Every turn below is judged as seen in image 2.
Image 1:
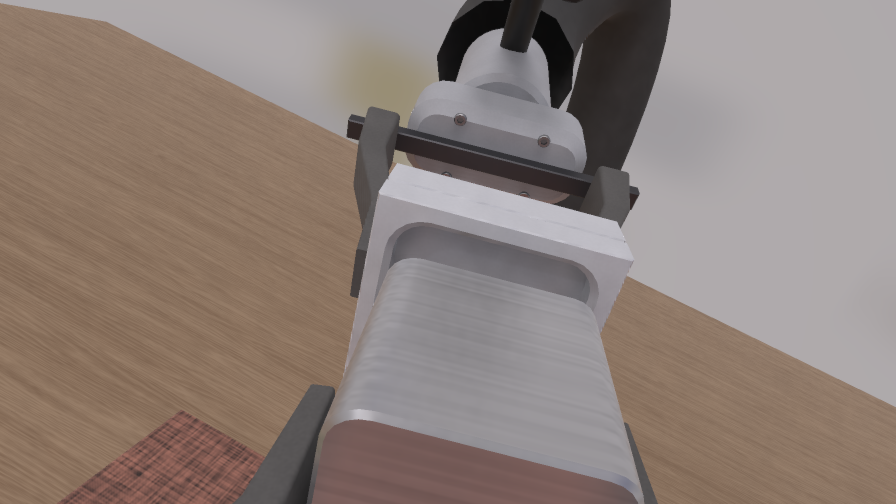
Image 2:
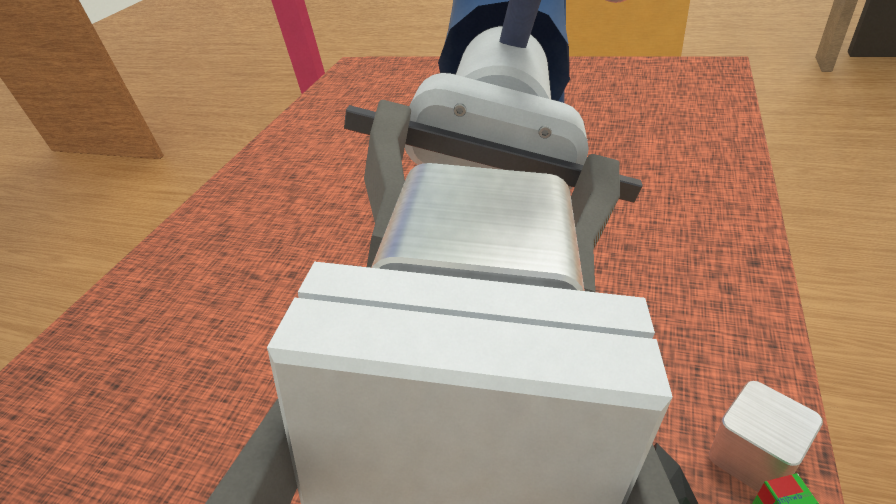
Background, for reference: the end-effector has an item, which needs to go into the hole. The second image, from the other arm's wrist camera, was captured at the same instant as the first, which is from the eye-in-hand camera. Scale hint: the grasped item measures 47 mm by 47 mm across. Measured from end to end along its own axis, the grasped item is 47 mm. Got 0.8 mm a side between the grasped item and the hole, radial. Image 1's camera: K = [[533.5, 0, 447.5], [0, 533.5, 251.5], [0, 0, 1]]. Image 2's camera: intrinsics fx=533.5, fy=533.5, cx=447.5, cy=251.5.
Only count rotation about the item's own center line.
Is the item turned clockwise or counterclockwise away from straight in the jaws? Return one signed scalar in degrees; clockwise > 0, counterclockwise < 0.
-9.9
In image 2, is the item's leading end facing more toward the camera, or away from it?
toward
